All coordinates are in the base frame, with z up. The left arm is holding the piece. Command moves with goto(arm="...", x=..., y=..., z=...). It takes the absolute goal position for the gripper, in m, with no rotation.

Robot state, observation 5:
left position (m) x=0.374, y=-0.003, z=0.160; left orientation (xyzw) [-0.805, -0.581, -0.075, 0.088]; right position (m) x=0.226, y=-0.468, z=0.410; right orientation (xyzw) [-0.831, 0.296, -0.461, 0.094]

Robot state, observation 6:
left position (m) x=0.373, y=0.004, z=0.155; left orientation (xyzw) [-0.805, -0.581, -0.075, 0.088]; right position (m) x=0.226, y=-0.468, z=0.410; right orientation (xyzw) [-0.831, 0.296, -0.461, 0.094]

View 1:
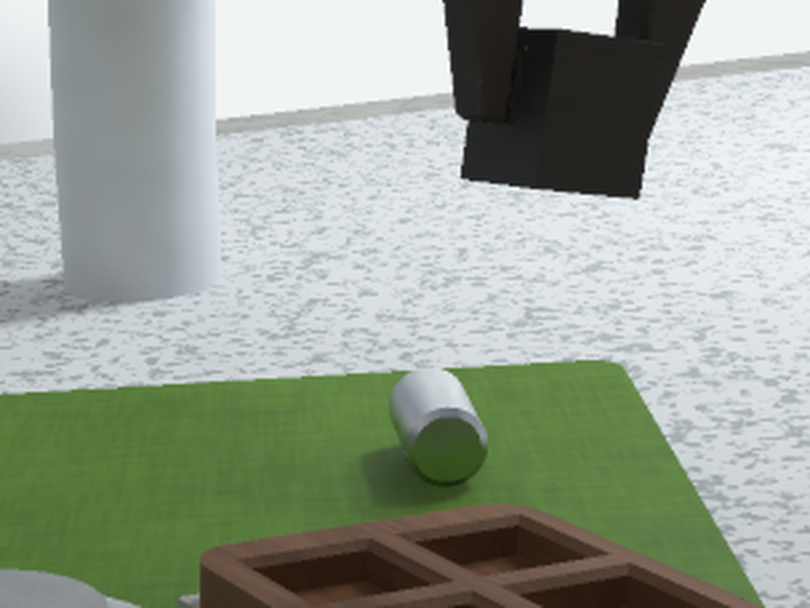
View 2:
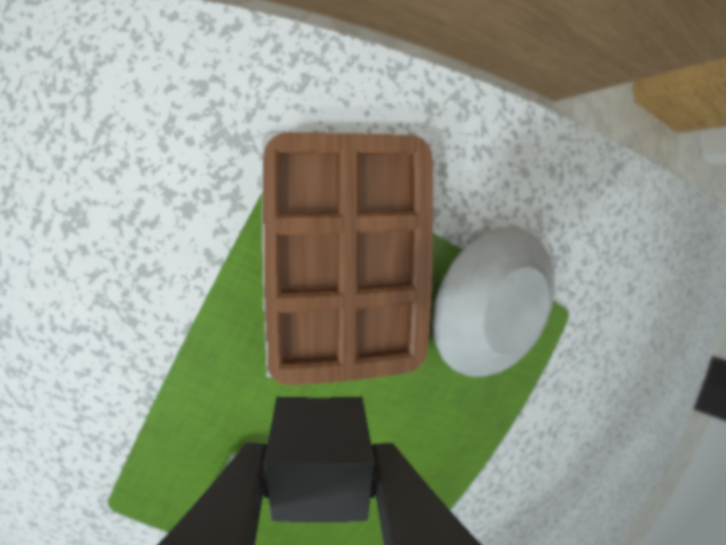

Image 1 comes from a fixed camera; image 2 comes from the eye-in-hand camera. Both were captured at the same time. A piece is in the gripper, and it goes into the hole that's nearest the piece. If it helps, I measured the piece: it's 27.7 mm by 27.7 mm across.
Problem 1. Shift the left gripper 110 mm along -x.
goto(arm="left", x=0.263, y=0.004, z=0.155)
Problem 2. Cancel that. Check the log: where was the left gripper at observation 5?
x=0.374, y=-0.003, z=0.160
